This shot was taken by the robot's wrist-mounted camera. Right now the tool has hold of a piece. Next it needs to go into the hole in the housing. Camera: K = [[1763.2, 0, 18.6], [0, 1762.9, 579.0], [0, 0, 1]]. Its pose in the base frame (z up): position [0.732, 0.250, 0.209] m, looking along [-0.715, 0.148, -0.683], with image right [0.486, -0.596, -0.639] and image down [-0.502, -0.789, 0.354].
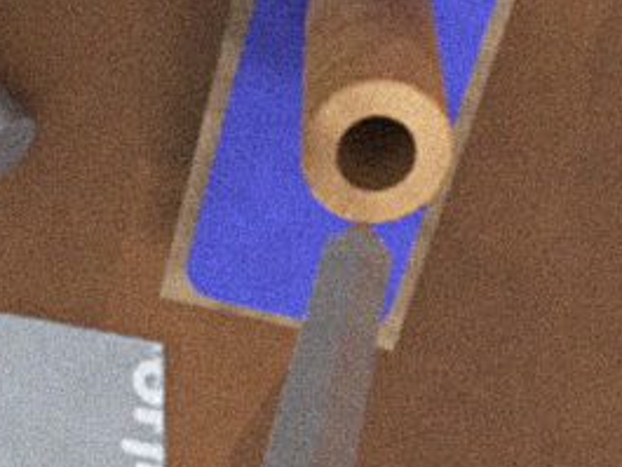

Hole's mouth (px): x=376, y=154
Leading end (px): x=364, y=220
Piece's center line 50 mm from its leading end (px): x=319, y=414
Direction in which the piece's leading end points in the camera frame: [0.24, -0.52, 0.82]
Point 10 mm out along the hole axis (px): x=377, y=184
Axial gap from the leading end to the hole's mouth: 19.8 mm
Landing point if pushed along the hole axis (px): x=362, y=157

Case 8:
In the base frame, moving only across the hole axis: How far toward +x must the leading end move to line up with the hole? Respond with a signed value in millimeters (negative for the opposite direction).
1.3

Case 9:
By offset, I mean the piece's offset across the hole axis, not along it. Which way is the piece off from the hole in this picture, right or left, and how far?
Left, 1.7 mm

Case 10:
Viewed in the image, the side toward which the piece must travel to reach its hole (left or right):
Right

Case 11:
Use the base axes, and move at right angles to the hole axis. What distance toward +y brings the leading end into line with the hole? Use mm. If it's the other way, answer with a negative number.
-0.8

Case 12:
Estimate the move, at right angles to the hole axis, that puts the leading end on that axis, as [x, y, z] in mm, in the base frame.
[1.3, -0.8, -0.8]

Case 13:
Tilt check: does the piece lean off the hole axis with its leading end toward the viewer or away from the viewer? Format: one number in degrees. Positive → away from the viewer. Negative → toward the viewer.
3

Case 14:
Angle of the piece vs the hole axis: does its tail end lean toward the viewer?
Yes

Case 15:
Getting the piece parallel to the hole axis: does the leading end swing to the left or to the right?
Left

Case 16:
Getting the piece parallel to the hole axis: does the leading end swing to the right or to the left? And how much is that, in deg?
Left, 5°

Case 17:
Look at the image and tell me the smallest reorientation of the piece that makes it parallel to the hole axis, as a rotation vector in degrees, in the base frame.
[6, 2, -1]
